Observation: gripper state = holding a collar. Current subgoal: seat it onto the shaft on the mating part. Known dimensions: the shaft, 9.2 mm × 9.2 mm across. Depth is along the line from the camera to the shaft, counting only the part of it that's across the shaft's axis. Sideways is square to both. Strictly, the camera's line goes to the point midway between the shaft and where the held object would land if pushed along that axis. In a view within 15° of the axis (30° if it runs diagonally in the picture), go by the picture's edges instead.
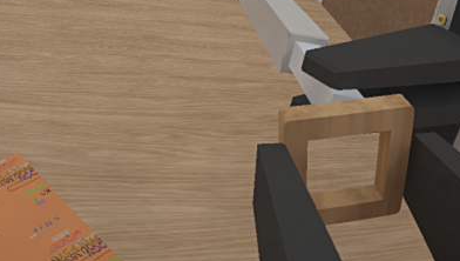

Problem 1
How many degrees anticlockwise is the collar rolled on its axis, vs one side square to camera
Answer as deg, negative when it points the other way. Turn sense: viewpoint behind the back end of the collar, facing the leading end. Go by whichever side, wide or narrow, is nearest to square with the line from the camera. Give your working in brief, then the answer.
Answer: Across its leading end, its midline runs from (278, 164) to (397, 148)
Square to the camera, that would run from (284, 186) to (394, 126)
So it's rolled about 25° clockwise
Answer: -25

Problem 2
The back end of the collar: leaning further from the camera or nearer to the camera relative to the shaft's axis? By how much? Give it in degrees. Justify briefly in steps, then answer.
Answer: Leading end at (340, 156)
10 mm back along its center line: (353, 182)
If it were straight, that would be at (354, 183)
The difference has a component of 1.0 px nearer to the camera
At about 3.6 px/mm, that's 1.0 / 3.6 = 0.3 mm
Its back end leans asin(0.3 / 10) = 2° that way, so its leading end points further from the camera
Answer: nearer, 2°

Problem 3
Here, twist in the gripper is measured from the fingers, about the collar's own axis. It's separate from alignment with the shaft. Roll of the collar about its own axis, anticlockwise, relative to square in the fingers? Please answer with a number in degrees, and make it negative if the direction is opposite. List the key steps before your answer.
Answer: Across its leading end, its midline runs from (278, 164) to (397, 148)
Square in the fingers, that would run from (278, 159) to (396, 153)
So it's rolled about 5° anticlockwise
Answer: 5

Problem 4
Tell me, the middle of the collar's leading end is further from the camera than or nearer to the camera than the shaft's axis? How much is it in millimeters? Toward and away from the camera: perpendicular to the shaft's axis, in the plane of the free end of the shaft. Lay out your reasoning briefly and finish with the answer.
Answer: Leading end at (340, 156), shaft at (344, 111)
Gap along the axis ≈ 24.0 mm
Pushed straight on, it lands at (312, 107)
Its miss has a component of 21.0 px nearer to the camera
Scale that way ≈ 3.15 px/mm
Offset = 21.0 / 3.15 = 6.7 mm
Answer: nearer, 6.7 mm

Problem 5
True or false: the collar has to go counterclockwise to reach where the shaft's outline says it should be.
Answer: False.
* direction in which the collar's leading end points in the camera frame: [0.02, -0.35, 0.94]
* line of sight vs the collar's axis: 37°
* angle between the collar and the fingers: 2°
